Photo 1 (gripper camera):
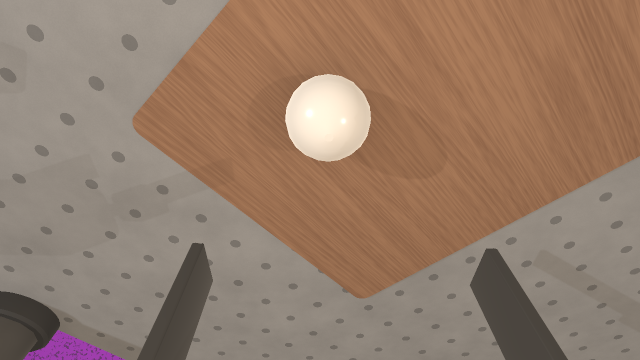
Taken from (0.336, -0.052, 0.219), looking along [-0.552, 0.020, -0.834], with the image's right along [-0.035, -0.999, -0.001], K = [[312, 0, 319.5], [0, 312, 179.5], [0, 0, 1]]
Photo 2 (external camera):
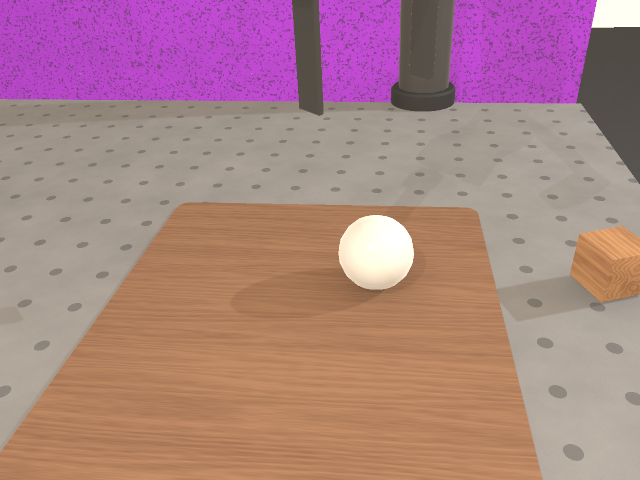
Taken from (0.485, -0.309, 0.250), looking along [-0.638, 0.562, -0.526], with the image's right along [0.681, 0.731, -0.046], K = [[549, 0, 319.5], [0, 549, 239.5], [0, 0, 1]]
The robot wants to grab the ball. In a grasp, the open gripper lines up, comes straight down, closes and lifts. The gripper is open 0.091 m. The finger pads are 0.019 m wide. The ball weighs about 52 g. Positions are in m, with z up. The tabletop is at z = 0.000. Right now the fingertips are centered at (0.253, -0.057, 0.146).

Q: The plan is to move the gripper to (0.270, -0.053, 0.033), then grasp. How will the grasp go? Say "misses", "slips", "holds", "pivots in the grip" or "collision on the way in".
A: holds

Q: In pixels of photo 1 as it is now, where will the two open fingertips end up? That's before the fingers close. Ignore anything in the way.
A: (252, 101) and (400, 104)

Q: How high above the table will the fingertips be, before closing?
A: 0.033 m

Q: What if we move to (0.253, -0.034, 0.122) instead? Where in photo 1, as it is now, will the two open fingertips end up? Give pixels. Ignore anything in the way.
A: (172, 217) and (396, 222)

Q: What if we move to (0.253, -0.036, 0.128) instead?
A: (169, 227) and (402, 231)

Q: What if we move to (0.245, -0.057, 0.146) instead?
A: (214, 276) and (470, 281)

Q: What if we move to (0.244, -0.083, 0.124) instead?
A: (293, 235) and (512, 239)

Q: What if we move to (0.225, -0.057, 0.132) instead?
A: (234, 282) and (446, 286)

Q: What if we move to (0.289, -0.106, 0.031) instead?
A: (337, 64) and (493, 68)

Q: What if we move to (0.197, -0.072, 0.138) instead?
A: (276, 333) and (473, 335)

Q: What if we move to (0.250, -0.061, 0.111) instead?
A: (244, 205) and (451, 209)
